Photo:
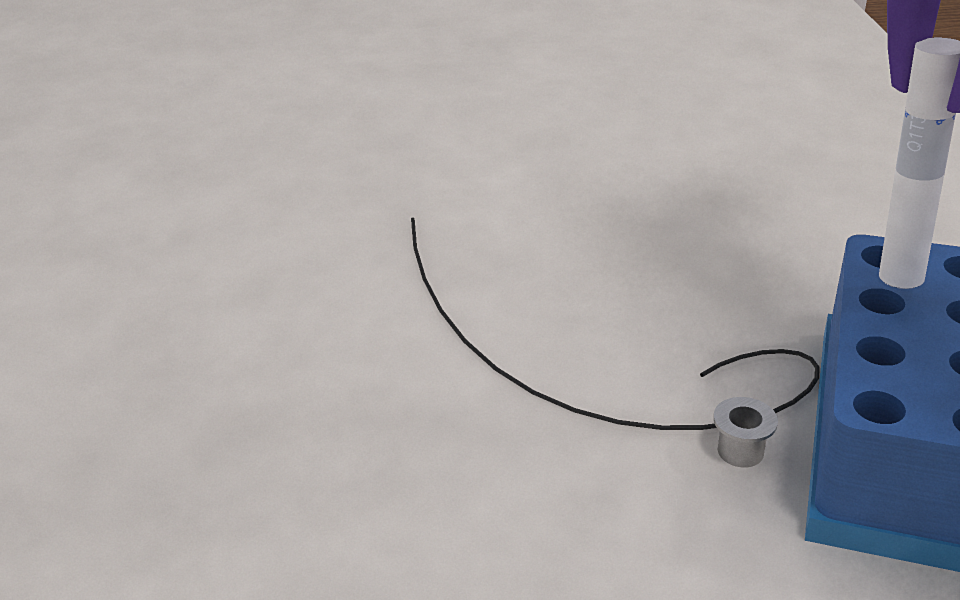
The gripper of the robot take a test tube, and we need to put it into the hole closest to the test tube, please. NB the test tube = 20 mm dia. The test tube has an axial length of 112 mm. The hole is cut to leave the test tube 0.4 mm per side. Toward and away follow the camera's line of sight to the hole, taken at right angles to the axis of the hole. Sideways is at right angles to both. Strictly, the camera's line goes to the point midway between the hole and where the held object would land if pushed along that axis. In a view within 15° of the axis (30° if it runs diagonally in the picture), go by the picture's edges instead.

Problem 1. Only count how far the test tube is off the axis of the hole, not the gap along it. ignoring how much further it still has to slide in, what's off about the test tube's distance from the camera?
it's too far

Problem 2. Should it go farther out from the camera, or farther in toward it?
Farther in toward the camera, 7 mm.

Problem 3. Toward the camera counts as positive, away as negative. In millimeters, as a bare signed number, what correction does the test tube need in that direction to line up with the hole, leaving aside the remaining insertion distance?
7

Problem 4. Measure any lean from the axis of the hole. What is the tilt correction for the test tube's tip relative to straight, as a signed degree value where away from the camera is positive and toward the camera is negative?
+2°

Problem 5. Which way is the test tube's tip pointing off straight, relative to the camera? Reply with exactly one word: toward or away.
toward

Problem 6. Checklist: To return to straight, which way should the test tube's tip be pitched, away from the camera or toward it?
The tip should be pitched 2° away from the camera.

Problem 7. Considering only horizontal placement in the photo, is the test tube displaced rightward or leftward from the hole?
It's displaced rightward.

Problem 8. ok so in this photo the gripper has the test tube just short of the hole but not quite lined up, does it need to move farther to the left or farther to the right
farther to the left

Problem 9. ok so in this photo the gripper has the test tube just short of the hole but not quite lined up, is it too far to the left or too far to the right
too far to the right

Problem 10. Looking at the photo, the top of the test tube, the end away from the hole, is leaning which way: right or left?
left

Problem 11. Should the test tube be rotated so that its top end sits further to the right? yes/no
yes

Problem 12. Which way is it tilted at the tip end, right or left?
right
